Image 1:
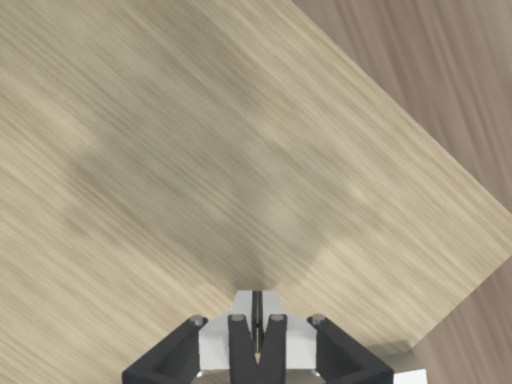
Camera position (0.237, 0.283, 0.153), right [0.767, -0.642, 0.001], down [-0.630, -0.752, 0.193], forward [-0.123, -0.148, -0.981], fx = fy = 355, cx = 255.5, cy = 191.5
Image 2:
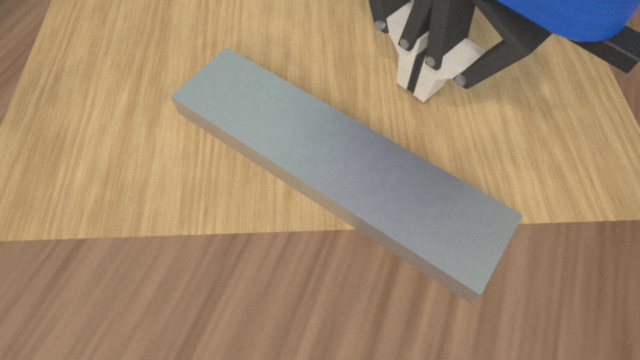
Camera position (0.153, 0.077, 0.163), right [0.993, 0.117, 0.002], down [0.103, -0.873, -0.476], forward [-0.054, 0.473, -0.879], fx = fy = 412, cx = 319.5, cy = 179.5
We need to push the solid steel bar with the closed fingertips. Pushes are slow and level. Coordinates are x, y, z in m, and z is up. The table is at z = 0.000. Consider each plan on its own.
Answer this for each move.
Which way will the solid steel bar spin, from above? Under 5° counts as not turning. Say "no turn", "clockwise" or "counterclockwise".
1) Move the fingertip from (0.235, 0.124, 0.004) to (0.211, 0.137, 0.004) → no turn
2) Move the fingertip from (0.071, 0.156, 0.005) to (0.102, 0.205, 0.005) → clockwise
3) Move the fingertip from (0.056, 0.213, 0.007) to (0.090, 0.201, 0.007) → no turn
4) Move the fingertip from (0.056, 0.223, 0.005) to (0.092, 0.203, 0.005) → no turn
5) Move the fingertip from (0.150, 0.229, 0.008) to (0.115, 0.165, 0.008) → counterclockwise
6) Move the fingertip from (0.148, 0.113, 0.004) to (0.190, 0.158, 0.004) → counterclockwise
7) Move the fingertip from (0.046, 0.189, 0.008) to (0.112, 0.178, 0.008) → clockwise
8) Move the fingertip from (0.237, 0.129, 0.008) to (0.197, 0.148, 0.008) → no turn
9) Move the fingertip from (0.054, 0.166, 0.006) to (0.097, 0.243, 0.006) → clockwise
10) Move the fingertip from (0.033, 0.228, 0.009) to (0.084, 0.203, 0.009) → no turn
